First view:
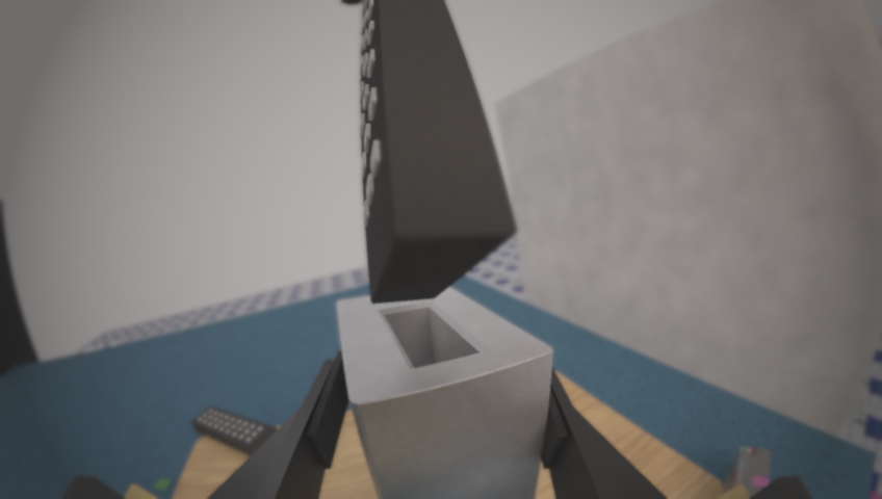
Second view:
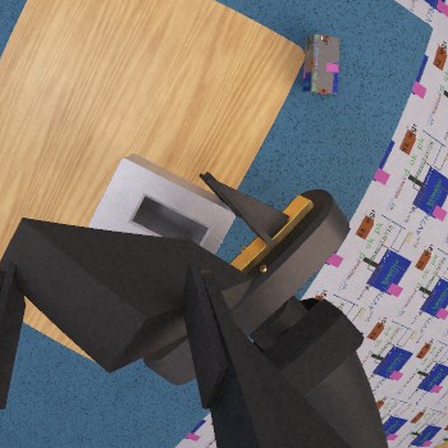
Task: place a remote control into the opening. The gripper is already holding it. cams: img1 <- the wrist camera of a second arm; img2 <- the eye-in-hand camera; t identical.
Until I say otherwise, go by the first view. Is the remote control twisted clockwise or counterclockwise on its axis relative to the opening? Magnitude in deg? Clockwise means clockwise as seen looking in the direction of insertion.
Clockwise, 1°

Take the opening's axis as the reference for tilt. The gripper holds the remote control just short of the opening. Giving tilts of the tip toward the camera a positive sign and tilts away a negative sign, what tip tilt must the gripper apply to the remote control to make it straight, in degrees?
-27°

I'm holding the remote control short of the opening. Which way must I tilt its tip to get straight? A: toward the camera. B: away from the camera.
B

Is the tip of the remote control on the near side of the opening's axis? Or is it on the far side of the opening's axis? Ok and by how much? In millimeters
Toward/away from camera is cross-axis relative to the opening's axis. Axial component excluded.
Near side, 29.2 mm

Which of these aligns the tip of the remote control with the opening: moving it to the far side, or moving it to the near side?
Far side

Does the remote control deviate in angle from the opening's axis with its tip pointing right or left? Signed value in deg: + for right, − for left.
2

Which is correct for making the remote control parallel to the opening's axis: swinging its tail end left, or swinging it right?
Right

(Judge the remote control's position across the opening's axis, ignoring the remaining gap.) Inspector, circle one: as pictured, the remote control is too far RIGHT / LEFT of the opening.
Right

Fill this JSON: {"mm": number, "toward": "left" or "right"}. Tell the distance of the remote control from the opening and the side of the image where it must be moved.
{"mm": 0.9, "toward": "left"}

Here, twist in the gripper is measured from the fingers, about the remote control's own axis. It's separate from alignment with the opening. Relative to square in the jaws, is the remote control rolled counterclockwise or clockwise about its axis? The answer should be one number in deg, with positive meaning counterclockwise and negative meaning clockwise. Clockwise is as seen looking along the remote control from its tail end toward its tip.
-34
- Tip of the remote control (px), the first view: (423, 280)
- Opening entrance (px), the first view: (423, 326)
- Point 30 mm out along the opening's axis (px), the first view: (413, 214)
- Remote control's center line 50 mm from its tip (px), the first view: (397, 73)
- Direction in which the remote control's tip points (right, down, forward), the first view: [0.14, 0.94, -0.31]
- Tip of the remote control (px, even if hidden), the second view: (214, 271)
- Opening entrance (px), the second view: (170, 225)
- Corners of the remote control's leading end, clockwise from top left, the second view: (191, 241), (252, 278), (237, 302), (177, 263)
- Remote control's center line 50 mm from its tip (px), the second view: (180, 277)
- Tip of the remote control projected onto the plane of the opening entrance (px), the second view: (210, 259)
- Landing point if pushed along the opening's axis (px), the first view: (433, 384)
